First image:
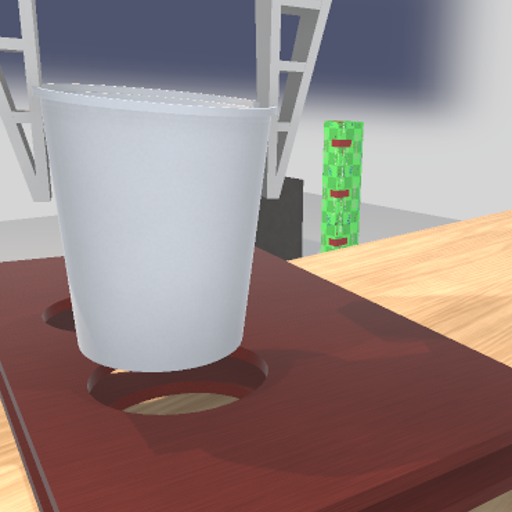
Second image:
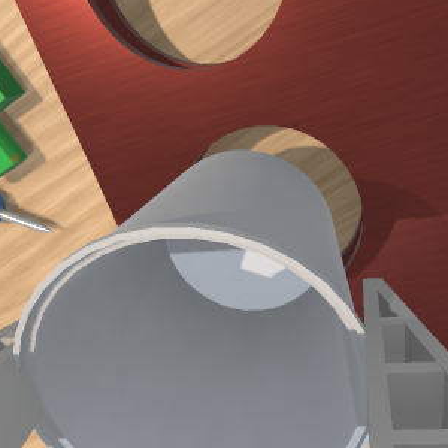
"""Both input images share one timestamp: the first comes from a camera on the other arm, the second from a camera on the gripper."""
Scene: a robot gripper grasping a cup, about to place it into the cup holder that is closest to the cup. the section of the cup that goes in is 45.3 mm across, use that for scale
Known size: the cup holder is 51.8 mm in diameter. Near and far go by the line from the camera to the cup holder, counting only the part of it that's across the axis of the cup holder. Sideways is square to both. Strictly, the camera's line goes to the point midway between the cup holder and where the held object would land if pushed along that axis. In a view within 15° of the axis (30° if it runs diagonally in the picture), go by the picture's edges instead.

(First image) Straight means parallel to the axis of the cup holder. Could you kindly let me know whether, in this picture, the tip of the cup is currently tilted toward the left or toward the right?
The tip is tilted toward the left.
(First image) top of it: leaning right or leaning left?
right
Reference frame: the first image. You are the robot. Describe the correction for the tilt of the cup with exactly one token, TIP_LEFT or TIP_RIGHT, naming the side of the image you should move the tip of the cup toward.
TIP_RIGHT
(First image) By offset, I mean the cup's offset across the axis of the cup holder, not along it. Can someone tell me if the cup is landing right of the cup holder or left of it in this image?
It's landing left of it.
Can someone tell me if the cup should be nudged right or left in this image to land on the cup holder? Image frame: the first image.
It should be nudged right.
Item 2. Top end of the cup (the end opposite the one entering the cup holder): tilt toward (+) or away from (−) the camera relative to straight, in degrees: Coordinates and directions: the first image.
3°
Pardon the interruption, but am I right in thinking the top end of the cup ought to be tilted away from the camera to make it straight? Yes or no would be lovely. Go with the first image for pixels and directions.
Yes
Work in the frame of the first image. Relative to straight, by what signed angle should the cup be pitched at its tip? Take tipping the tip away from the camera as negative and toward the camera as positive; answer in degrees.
+3°
